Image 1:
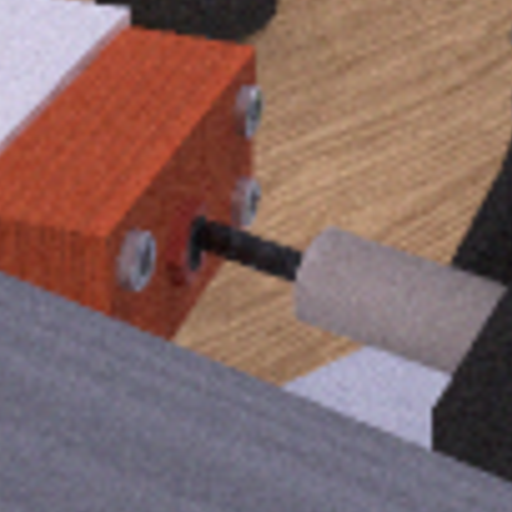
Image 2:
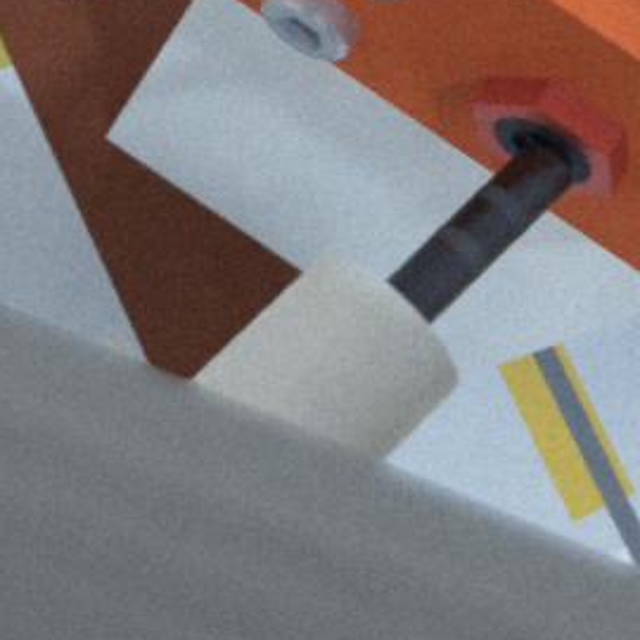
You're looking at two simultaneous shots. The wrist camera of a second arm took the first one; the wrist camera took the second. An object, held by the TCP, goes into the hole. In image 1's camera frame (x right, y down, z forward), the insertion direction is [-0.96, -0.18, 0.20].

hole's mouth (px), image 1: [197, 243]
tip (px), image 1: [203, 234]
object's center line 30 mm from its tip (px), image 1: [456, 323]
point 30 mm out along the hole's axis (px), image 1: [472, 295]
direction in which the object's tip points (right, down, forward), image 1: [-0.87, -0.31, 0.38]
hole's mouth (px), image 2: [541, 150]
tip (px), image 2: [554, 159]
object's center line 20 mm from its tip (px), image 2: [311, 396]
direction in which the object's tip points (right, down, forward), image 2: [0.72, -0.65, 0.23]
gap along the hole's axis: 0 mm
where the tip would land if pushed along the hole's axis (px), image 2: [557, 153]
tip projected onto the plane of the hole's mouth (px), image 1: [199, 233]
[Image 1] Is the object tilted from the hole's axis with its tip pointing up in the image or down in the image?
up
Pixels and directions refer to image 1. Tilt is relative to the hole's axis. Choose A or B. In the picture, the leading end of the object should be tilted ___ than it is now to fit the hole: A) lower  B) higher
A
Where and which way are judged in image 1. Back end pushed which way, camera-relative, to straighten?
Away from the camera.
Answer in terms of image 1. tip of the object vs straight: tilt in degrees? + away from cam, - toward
+11°
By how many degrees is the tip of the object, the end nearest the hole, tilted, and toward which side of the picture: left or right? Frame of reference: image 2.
13° to the right
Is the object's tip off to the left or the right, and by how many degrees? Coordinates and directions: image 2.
The right, 13°
